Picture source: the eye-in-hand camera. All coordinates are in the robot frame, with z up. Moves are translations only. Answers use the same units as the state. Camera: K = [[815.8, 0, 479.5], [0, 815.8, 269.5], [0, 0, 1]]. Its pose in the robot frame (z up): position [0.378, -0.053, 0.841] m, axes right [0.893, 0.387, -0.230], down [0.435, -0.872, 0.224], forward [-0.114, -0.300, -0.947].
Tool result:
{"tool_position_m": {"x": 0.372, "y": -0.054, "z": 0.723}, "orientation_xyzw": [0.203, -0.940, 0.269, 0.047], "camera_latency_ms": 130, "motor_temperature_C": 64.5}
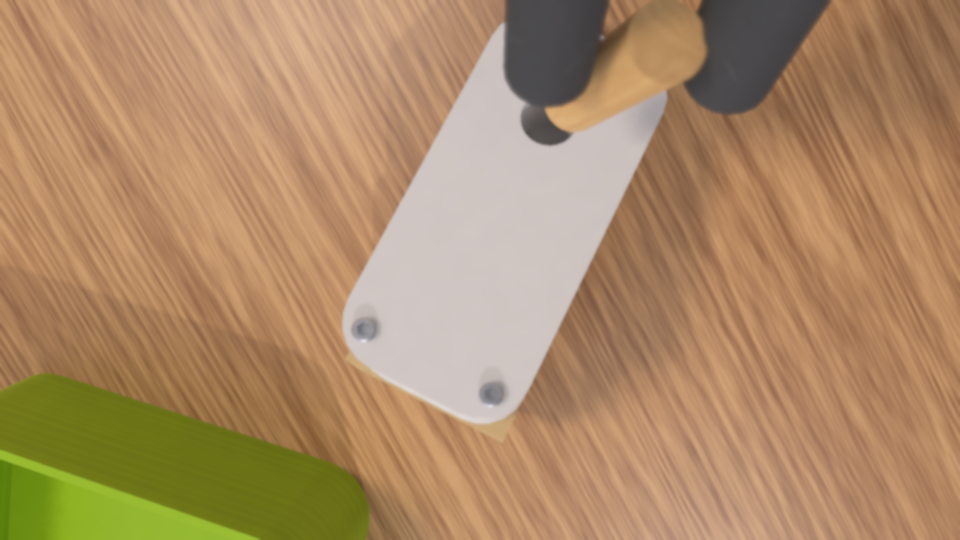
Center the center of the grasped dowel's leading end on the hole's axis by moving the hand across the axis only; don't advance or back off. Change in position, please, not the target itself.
{"x": -0.005, "y": 0.003, "z": -0.002}
